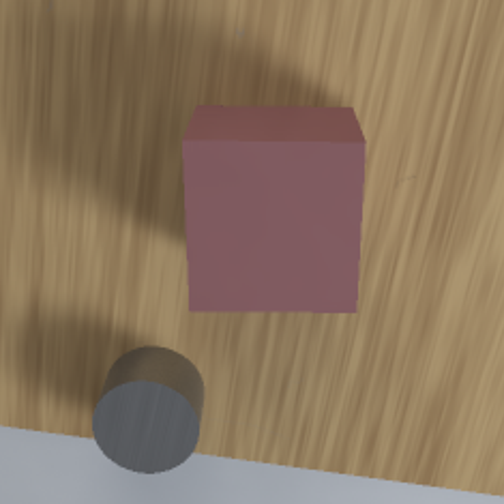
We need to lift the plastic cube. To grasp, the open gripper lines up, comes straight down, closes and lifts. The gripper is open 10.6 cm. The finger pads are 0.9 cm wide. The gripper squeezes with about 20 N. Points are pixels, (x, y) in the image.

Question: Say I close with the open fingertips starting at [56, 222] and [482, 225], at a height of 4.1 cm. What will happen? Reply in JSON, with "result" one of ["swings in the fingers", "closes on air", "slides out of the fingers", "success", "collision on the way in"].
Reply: {"result": "success"}
